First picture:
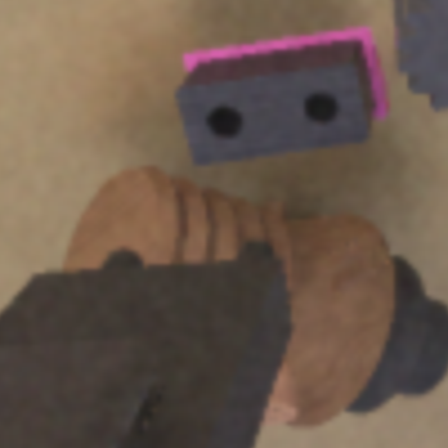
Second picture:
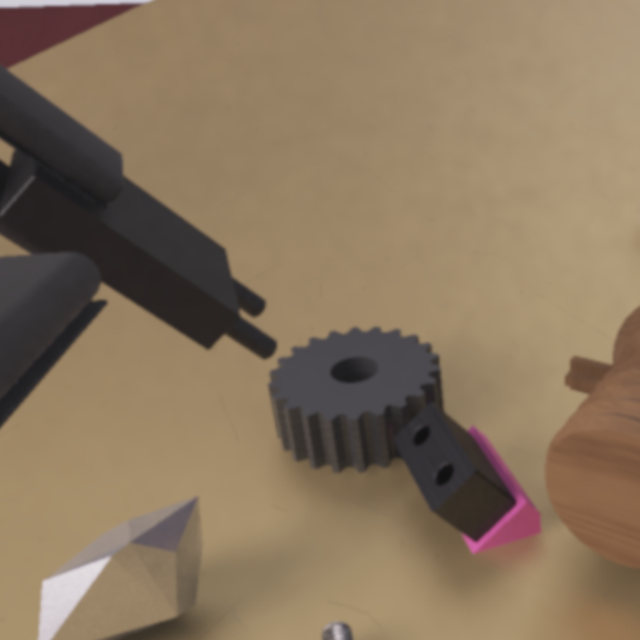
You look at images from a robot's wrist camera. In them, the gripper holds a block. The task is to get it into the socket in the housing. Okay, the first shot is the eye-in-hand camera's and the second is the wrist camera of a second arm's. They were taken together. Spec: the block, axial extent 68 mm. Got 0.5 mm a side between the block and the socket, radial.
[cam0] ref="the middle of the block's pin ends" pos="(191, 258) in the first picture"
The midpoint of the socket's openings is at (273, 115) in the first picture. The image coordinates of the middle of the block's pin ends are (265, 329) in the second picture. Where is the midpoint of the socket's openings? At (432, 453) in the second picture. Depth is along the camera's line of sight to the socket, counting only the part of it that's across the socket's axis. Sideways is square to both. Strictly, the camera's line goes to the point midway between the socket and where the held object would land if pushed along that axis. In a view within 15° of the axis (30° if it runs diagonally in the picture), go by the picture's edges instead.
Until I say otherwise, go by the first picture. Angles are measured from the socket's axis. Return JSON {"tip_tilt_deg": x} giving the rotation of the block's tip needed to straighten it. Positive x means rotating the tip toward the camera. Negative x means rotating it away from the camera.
{"tip_tilt_deg": 2}

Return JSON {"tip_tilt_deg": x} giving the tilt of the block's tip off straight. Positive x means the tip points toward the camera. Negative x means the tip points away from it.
{"tip_tilt_deg": -2}

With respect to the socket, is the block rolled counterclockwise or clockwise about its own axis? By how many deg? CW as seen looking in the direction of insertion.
Clockwise, 5°

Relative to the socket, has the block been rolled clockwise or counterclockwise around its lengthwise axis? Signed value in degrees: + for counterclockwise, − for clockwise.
-5
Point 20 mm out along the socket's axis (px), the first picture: (257, 150)
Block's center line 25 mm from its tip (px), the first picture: (147, 332)
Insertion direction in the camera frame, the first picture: [-0.04, -0.39, 0.92]
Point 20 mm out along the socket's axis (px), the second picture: (386, 418)
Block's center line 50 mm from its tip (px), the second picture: (94, 213)
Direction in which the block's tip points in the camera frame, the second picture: [0.66, 0.52, 0.54]
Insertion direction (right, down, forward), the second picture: [0.62, 0.56, 0.55]
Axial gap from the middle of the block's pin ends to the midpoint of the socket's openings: 66.8 mm
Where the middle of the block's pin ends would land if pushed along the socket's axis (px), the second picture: (433, 459)
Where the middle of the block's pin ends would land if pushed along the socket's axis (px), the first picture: (261, 114)
